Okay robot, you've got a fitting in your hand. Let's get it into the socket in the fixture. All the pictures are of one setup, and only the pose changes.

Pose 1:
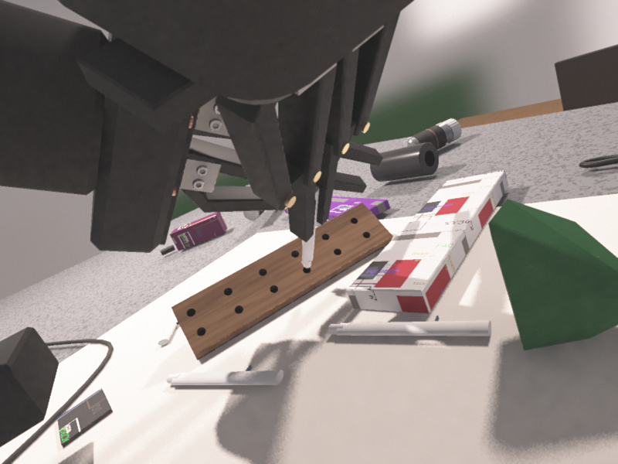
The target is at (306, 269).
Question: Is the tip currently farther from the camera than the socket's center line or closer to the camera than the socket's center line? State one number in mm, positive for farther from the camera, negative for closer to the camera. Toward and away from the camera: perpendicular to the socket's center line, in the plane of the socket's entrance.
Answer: 0.0
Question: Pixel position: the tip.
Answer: (307, 264)

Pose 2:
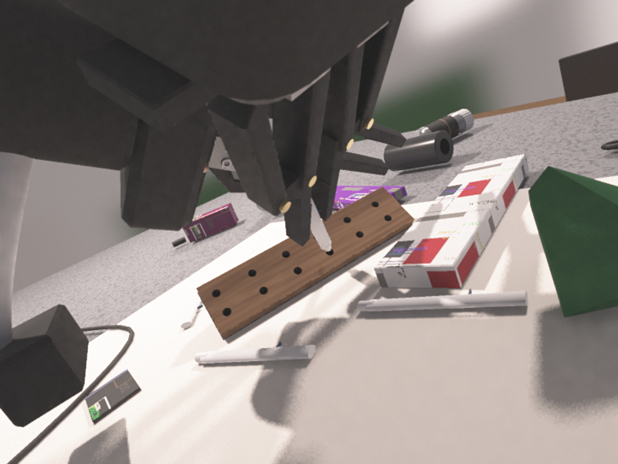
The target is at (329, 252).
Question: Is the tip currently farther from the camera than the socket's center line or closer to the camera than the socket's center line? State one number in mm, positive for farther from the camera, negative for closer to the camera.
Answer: 0.8
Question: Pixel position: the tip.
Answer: (327, 247)

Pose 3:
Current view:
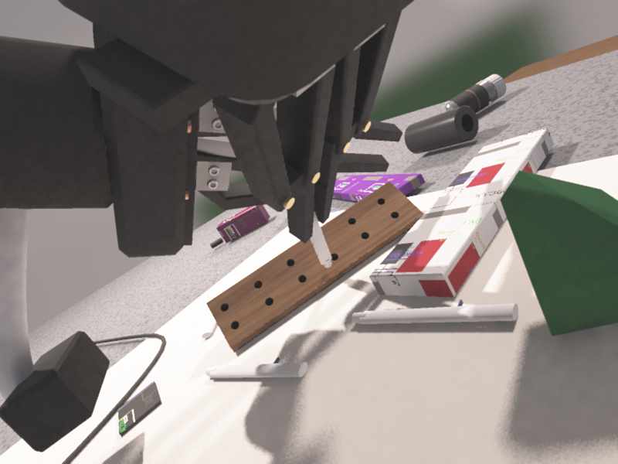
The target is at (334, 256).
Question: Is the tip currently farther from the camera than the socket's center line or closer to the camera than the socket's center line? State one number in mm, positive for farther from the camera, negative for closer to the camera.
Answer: -4.9
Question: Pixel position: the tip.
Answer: (327, 264)

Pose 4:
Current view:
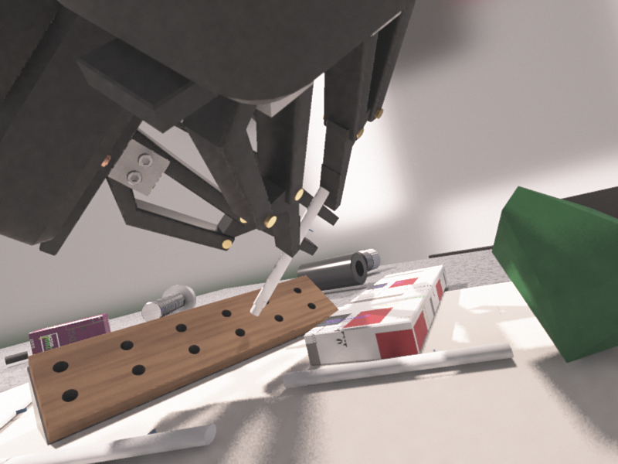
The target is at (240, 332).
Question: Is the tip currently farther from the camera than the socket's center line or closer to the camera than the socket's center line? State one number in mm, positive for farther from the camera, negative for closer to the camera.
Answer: 10.1
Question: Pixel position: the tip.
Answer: (254, 313)

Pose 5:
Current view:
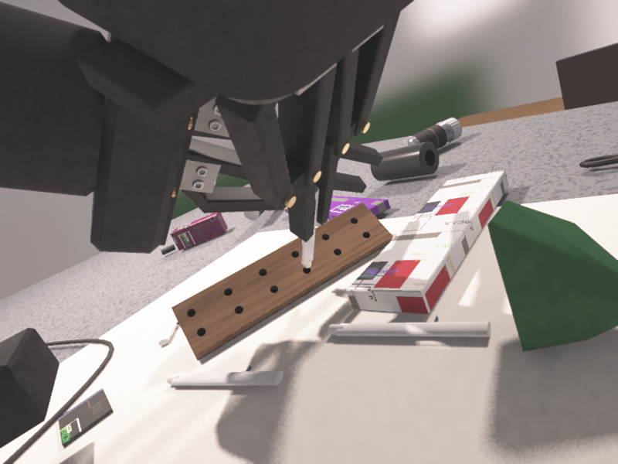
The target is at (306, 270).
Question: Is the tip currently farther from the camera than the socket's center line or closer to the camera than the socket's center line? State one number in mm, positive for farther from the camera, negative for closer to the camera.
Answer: 0.0
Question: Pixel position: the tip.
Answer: (307, 264)

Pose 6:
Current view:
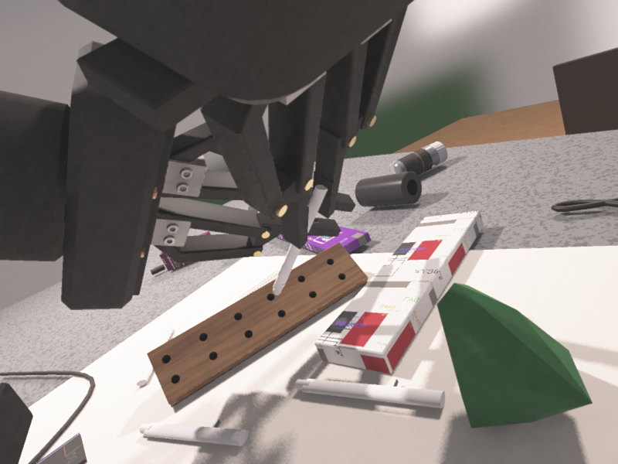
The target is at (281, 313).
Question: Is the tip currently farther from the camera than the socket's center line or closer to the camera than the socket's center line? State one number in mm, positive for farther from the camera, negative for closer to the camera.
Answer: 1.4
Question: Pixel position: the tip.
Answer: (276, 291)

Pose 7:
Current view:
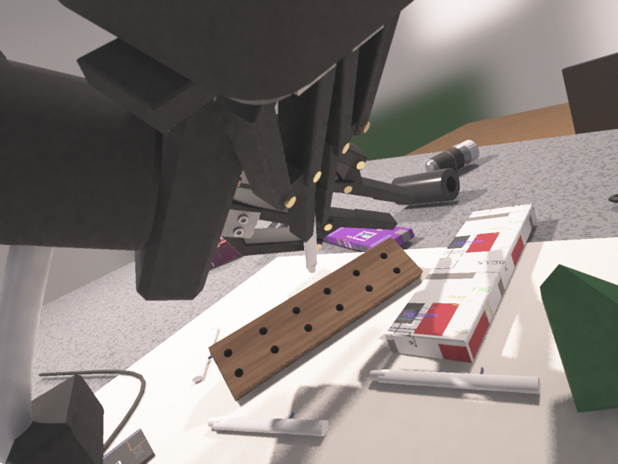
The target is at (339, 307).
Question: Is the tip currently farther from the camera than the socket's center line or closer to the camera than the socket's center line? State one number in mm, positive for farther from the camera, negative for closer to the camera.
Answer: 11.5
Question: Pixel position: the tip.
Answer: (312, 270)

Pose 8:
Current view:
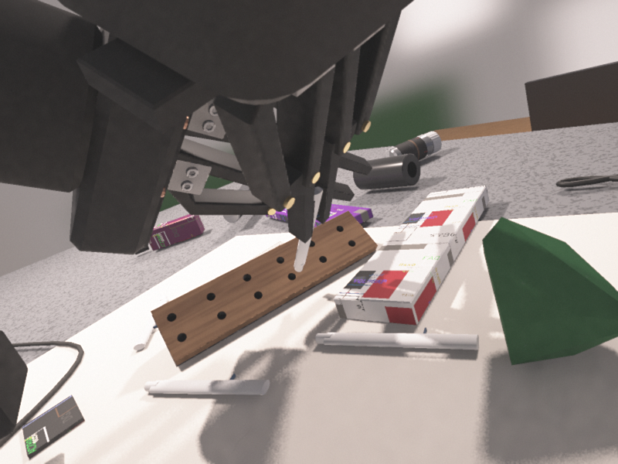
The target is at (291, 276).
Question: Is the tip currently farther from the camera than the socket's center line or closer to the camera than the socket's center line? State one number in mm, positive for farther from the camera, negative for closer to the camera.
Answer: 1.9
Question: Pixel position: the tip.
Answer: (298, 268)
